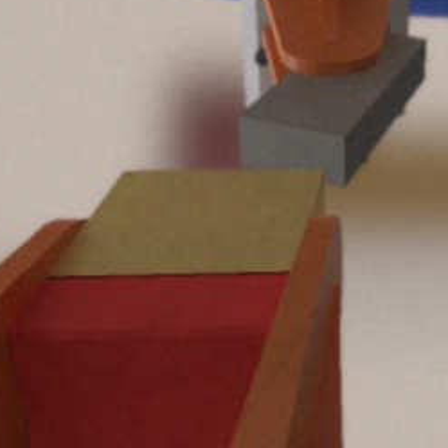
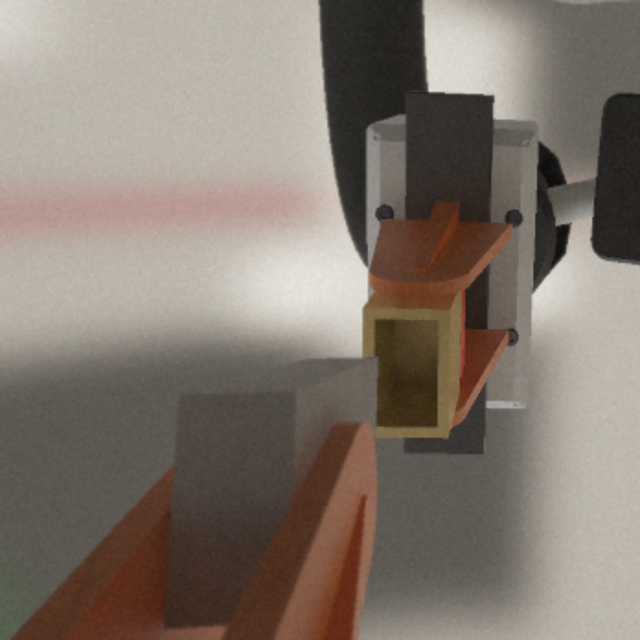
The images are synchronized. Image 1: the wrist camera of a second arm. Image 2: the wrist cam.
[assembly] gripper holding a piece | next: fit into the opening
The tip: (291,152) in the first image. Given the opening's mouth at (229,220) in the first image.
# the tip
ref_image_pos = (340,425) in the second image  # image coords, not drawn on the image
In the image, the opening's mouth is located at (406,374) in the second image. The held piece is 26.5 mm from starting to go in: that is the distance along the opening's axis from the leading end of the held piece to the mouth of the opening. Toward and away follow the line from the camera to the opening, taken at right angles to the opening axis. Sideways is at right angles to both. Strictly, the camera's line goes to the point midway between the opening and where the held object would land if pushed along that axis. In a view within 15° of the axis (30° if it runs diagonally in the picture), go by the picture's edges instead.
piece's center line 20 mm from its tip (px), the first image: (340,99)
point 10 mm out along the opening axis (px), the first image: (247,180)
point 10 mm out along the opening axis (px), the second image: (395,398)
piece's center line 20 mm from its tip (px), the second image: (304,452)
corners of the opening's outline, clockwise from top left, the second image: (373,318), (438,320), (437,427), (374,426)
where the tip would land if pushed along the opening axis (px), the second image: (379,356)
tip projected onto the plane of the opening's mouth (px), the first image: (257,250)

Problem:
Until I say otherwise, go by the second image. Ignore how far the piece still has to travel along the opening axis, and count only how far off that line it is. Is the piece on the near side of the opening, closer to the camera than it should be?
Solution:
Yes

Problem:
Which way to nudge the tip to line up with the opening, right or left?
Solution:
right

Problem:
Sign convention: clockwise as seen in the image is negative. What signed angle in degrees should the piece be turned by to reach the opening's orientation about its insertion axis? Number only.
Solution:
-2

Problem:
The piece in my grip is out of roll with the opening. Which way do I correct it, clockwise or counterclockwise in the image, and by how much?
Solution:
Clockwise, by 2°.

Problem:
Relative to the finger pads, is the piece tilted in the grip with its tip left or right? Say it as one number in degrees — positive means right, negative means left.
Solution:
-1

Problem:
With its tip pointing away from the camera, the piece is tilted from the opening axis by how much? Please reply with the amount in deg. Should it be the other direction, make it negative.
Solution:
+18

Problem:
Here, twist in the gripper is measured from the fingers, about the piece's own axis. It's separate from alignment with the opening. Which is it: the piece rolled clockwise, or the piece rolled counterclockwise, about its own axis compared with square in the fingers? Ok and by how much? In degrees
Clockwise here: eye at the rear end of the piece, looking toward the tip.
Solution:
0 degrees

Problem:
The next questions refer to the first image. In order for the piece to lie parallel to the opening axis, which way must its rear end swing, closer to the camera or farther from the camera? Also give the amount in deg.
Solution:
9 degrees farther

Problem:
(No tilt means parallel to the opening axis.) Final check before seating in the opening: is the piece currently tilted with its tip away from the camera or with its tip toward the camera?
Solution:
It is tilted with its tip 9° away from the camera.
